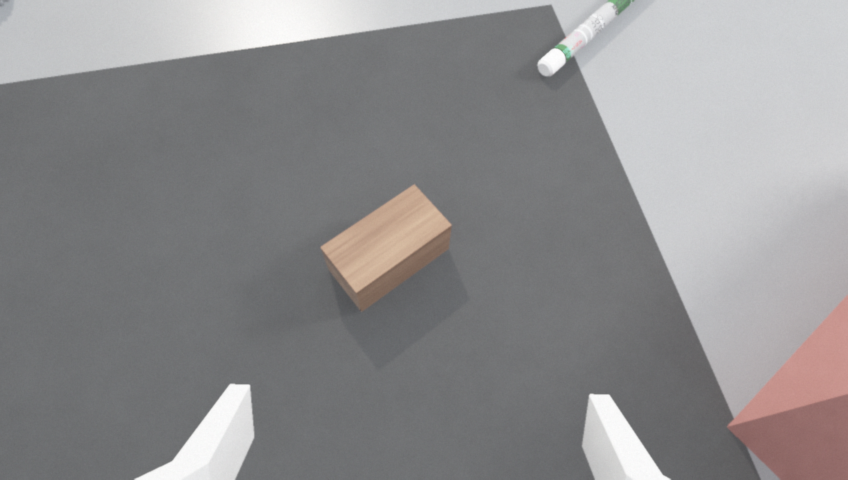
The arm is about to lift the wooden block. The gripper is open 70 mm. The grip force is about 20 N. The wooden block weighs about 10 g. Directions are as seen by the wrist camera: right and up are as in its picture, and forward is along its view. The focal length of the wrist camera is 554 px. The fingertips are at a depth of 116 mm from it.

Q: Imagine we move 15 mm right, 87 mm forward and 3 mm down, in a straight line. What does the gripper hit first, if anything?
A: The table

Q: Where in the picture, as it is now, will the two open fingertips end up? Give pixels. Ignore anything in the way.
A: [366, 346] and [557, 351]

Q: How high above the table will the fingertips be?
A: -9 mm

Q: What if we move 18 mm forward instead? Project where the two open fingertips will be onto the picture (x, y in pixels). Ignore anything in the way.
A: [275, 388] and [564, 396]

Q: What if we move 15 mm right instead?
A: [325, 411] and [658, 421]
